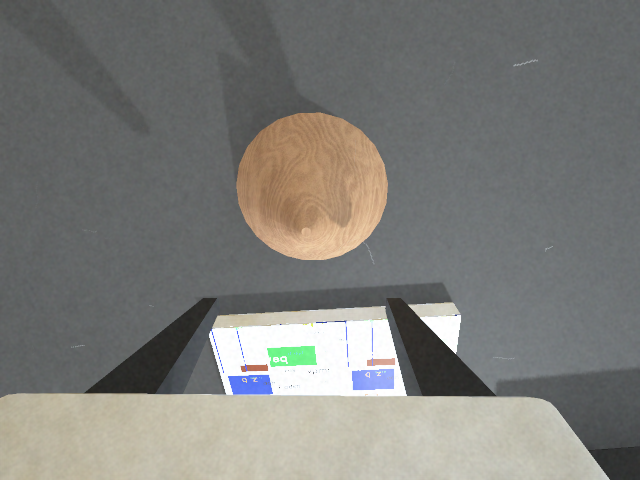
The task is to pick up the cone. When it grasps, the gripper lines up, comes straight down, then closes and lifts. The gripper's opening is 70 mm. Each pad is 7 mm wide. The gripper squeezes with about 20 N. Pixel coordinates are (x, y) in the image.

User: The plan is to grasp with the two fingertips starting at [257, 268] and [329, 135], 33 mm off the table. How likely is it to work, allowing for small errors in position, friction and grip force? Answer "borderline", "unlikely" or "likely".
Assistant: unlikely
